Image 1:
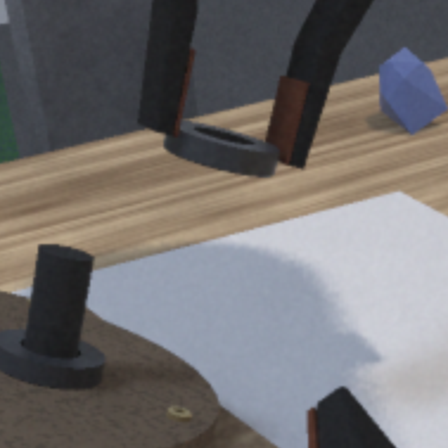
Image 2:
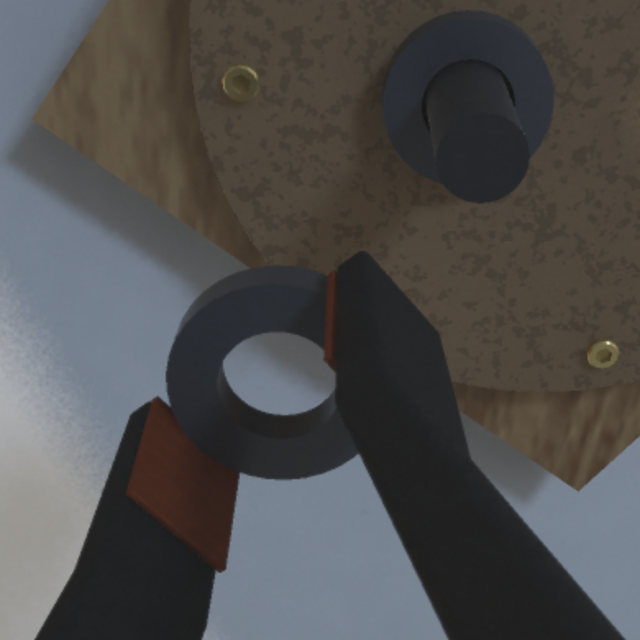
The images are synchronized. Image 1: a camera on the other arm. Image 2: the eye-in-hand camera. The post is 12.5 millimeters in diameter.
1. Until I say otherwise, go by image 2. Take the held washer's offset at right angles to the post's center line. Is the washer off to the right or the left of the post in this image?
The left
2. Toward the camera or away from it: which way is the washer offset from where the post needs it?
Away
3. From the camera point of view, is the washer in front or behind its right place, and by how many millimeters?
Behind, 14 mm
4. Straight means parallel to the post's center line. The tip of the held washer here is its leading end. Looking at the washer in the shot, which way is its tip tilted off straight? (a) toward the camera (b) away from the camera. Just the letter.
b
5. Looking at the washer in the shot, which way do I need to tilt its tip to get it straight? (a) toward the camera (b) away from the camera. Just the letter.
a
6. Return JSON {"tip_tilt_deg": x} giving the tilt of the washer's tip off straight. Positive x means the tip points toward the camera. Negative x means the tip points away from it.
{"tip_tilt_deg": -2}
